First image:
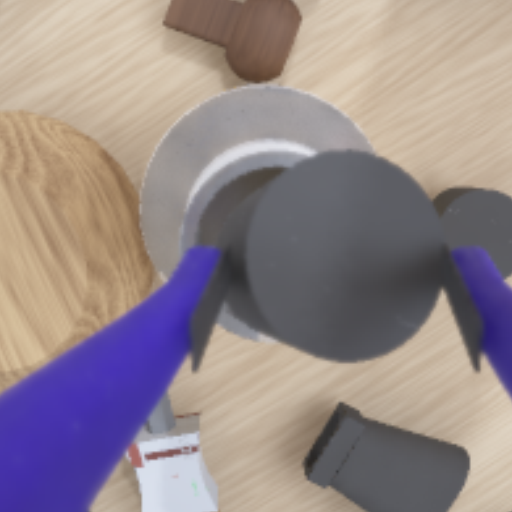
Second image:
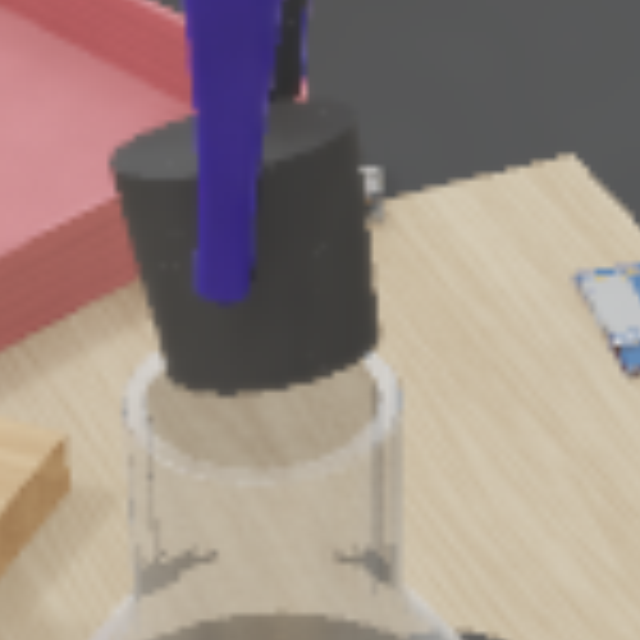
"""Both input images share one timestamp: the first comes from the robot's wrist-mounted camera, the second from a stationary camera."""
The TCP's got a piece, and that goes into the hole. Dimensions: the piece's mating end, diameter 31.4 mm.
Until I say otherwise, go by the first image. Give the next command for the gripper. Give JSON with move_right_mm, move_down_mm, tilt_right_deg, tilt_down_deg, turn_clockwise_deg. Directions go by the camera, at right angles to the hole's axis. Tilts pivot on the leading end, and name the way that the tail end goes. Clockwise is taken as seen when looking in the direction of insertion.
{"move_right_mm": -2.1, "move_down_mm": -1.5, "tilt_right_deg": -14, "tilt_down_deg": 12, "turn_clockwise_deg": 0}
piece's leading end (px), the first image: (290, 261)
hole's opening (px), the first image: (277, 249)
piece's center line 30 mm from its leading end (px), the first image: (349, 255)
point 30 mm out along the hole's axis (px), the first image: (288, 279)
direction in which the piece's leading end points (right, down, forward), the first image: [-0.35, 0.07, 0.93]
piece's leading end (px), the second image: (274, 354)
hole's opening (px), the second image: (261, 398)
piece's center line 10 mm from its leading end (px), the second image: (260, 285)
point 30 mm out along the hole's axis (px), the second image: (255, 210)
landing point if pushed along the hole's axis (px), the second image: (275, 390)
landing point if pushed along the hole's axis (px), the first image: (288, 256)
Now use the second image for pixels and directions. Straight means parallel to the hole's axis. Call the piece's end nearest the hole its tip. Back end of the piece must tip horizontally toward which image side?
Right
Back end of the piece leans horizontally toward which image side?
Left
